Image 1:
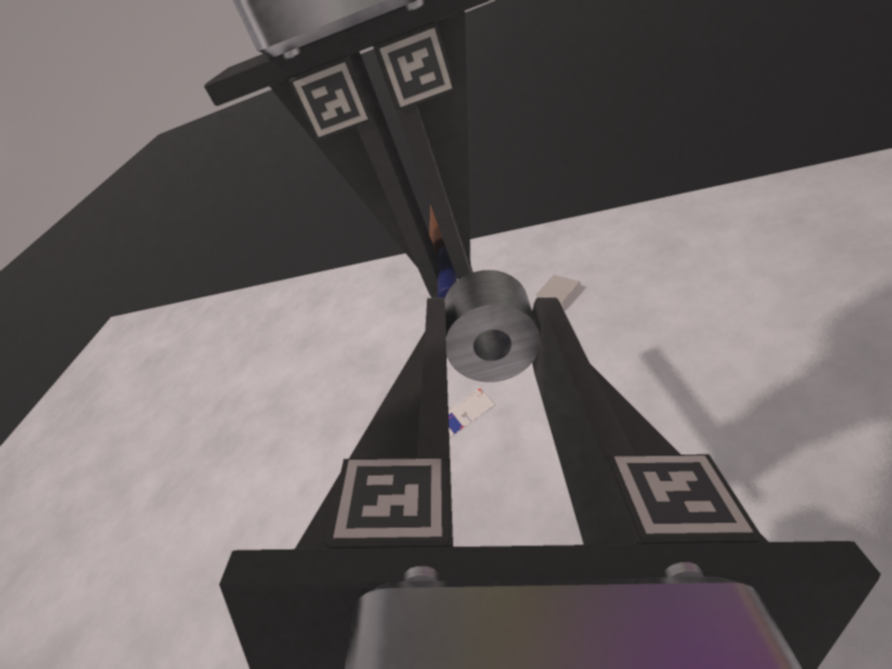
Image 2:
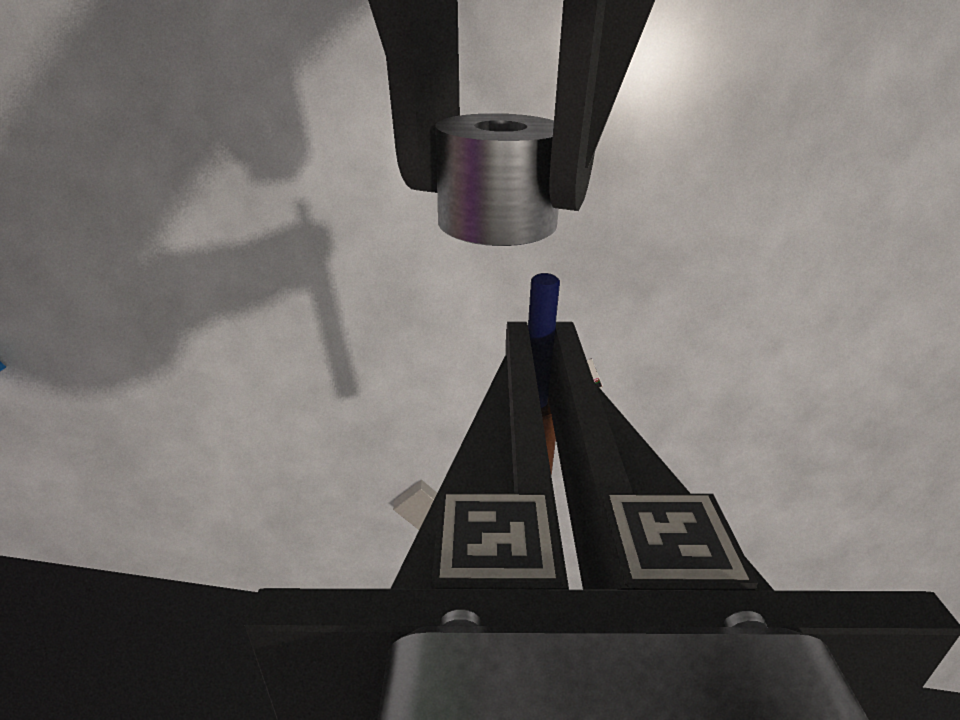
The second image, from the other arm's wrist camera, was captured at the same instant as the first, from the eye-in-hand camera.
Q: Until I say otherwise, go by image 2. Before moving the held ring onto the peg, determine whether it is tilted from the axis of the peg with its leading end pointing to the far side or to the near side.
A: near side
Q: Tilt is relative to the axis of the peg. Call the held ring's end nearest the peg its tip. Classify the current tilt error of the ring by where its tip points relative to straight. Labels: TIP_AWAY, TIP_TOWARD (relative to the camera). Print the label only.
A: TIP_TOWARD
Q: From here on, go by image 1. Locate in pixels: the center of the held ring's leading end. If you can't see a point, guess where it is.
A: (486, 307)
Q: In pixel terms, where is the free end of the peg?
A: (448, 296)
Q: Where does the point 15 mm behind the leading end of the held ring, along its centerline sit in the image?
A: (490, 335)
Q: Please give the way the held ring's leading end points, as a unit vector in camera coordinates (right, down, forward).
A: [-0.02, -0.56, 0.83]
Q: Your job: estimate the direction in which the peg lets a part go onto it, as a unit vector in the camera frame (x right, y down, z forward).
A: [-0.02, -0.51, 0.86]
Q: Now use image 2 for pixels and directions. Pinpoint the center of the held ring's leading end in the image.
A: (497, 223)
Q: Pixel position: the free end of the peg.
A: (545, 278)
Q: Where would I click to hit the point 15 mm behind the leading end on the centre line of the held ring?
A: (499, 151)
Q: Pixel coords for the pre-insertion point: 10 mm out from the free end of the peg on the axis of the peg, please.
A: (549, 238)
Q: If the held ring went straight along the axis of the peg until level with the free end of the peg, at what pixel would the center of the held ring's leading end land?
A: (496, 277)
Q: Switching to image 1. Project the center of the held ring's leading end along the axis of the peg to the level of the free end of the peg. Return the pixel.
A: (482, 288)
